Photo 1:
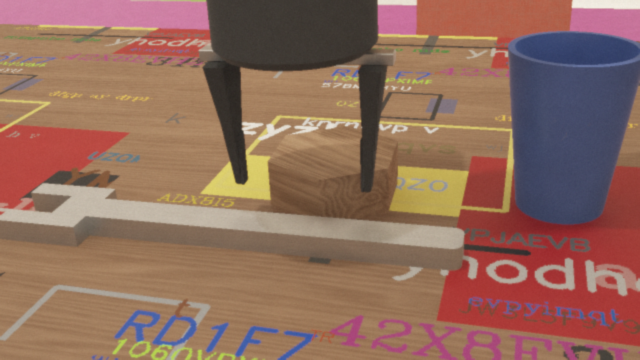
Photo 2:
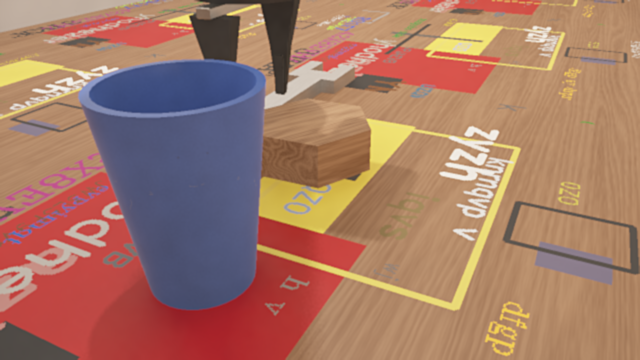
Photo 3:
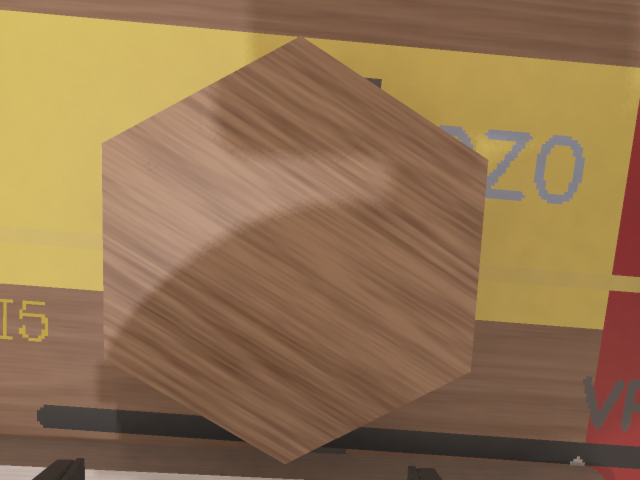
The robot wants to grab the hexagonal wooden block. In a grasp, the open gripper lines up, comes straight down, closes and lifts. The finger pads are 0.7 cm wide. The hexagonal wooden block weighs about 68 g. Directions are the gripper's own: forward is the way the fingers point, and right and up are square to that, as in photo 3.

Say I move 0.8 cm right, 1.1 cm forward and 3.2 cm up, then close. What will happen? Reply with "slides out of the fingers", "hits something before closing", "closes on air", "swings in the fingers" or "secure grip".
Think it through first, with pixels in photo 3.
Open fingertips: (139, 302) and (444, 311)
Their height above the table: 1.5 cm
Way in: a finger hits the hexagonal wooden block at (461, 312).
Answer: hits something before closing
